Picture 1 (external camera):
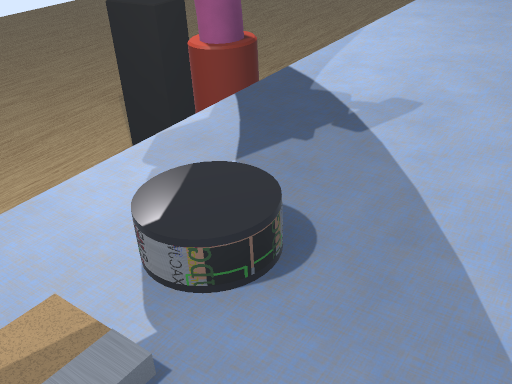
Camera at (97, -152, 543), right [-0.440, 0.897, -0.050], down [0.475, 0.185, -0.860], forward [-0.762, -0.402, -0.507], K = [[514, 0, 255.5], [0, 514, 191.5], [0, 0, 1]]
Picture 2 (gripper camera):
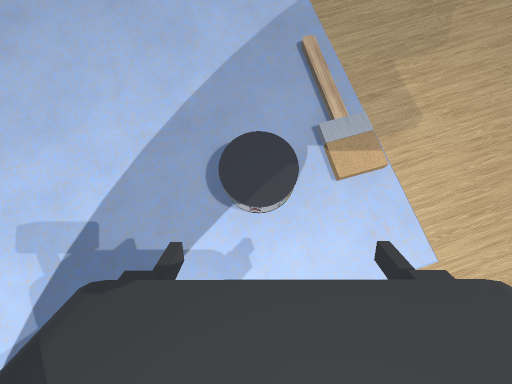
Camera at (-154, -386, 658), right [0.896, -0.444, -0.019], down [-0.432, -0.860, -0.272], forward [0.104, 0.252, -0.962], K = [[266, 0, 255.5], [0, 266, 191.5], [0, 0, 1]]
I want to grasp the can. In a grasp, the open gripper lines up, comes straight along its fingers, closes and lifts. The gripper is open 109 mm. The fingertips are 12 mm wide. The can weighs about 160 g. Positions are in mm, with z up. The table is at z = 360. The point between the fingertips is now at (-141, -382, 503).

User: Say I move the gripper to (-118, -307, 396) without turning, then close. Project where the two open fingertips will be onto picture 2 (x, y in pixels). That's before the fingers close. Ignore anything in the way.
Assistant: (206, 181) and (311, 180)

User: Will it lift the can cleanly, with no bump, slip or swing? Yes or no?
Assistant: No
